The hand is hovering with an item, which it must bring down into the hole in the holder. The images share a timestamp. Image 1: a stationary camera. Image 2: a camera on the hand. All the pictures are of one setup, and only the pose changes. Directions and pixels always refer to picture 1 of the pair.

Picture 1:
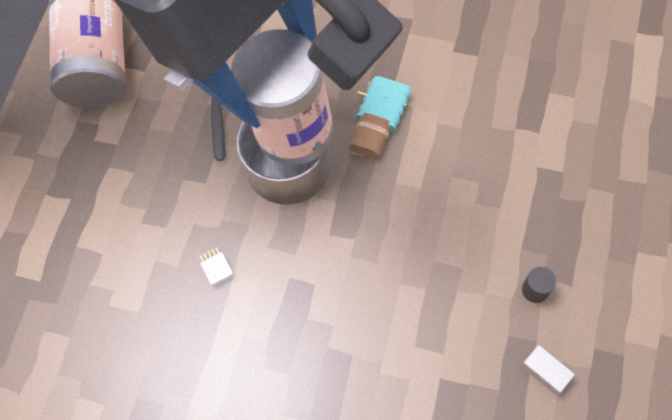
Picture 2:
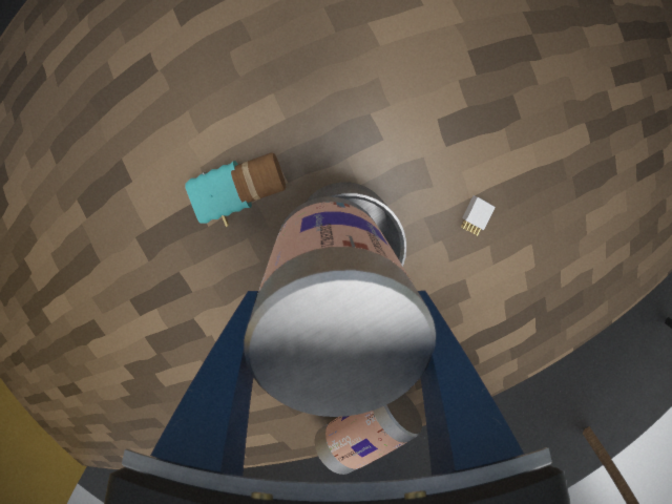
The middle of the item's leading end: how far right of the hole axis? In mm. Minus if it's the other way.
11.6
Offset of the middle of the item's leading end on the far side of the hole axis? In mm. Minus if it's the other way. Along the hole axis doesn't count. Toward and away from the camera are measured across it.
4.1
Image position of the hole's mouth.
(281, 139)

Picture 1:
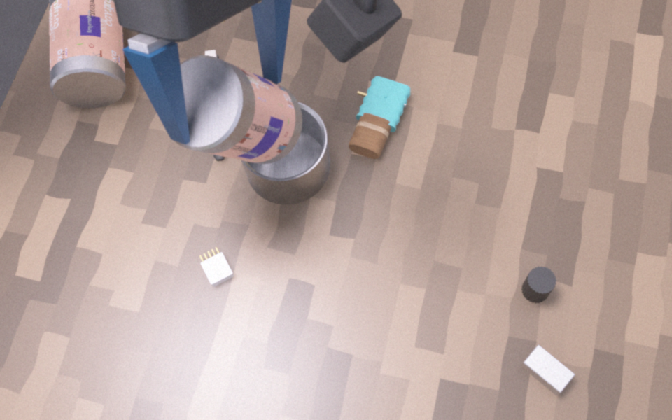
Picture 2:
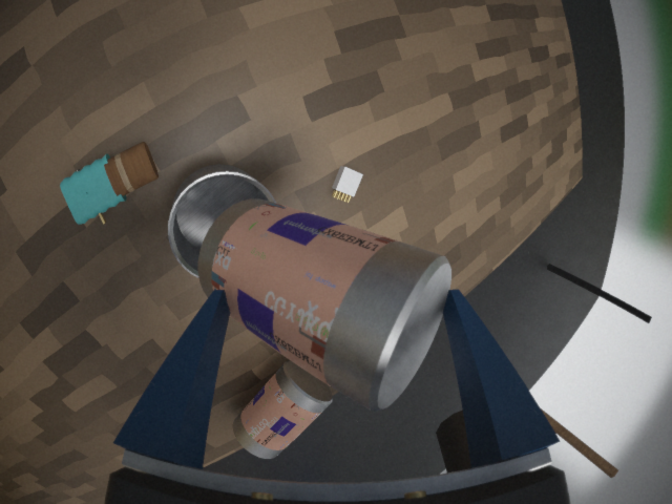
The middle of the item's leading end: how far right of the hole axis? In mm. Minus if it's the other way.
-8.6
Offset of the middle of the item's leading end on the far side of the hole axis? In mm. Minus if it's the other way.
-0.3
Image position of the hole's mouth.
(281, 139)
